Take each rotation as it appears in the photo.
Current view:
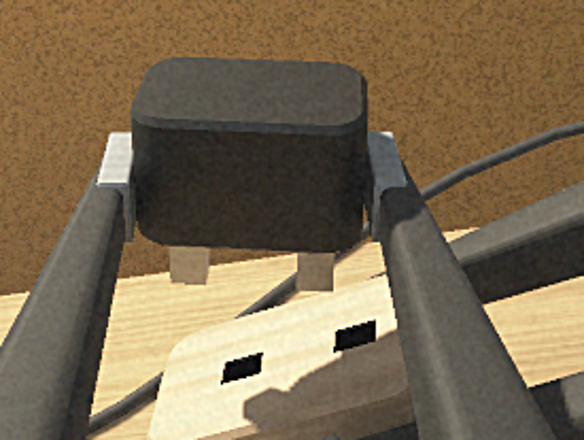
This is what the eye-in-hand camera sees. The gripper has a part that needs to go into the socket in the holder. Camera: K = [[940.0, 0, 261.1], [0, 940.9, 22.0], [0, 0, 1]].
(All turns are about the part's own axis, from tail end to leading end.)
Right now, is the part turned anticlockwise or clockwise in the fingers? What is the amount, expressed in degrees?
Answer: 5° clockwise
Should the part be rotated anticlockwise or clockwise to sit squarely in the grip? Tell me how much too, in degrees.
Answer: 5° anticlockwise
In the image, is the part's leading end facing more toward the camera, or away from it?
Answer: away
